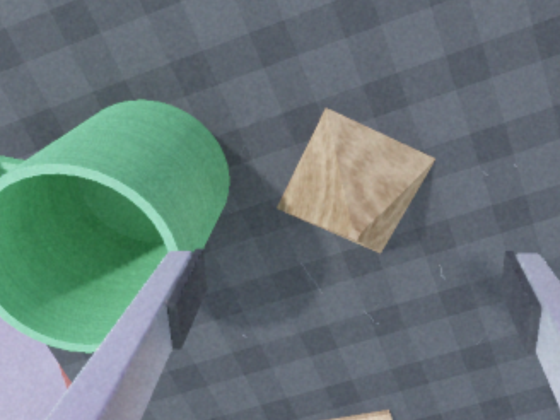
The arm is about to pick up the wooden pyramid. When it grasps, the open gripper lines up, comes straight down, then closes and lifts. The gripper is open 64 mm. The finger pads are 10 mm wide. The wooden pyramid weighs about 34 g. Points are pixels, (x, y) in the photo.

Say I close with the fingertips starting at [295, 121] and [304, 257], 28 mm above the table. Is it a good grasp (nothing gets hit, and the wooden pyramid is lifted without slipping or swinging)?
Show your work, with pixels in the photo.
Way in: clear.
Between the pads: nothing. They close 1 mm to the side of it.
Answer: No.
